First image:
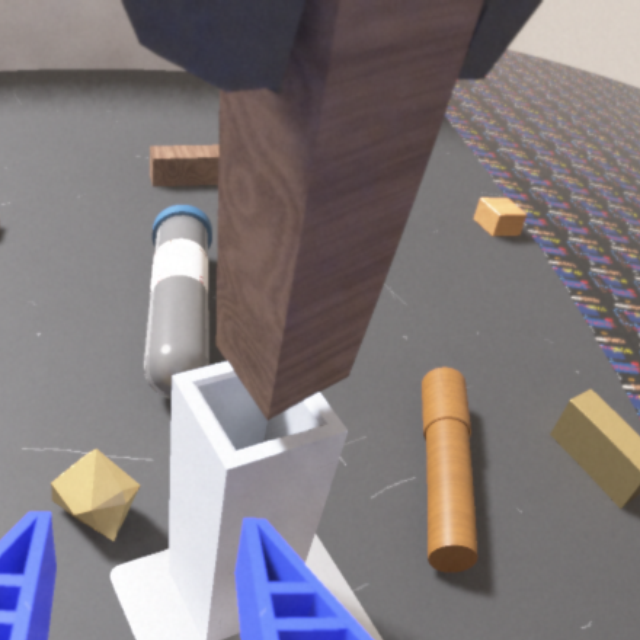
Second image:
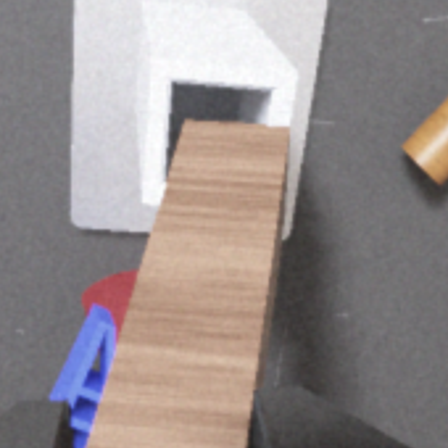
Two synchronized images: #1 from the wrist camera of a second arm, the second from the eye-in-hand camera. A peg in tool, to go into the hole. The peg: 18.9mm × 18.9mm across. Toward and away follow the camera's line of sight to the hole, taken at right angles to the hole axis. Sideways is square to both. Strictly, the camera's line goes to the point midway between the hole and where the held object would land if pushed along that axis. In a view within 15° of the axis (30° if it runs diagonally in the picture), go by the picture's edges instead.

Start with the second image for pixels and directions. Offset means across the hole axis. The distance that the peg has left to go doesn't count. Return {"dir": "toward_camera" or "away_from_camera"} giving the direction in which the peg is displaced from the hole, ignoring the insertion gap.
{"dir": "away_from_camera"}
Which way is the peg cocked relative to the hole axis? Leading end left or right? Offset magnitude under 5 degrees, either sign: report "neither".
right
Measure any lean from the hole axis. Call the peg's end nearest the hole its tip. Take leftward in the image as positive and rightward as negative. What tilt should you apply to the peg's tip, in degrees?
17°
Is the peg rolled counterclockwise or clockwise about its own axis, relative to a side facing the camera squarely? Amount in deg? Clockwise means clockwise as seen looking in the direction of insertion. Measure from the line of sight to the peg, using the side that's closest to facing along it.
counterclockwise, 10 degrees
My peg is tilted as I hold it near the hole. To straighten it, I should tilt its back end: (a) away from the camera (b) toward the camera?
b
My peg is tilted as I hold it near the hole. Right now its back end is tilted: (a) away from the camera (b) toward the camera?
a
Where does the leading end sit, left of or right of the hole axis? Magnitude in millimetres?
right, 1.4 mm
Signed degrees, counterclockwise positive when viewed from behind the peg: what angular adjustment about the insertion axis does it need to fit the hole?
-7
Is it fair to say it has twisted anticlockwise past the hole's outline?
Yes
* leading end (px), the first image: (282, 360)
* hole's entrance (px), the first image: (258, 402)
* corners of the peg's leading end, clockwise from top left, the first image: (216, 345), (295, 306), (348, 376), (267, 420)
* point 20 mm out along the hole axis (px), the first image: (270, 327)
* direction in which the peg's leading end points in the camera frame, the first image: [-0.03, 0.39, 0.92]
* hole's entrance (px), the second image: (217, 139)
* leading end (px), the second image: (236, 170)
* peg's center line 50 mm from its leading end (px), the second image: (199, 353)
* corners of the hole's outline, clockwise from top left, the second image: (172, 82), (273, 92), (259, 192), (164, 185)
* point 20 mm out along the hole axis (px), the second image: (228, 169)
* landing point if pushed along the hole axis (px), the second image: (229, 151)
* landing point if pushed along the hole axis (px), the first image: (274, 405)
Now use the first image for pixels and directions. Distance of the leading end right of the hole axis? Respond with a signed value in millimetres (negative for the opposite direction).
+3.3
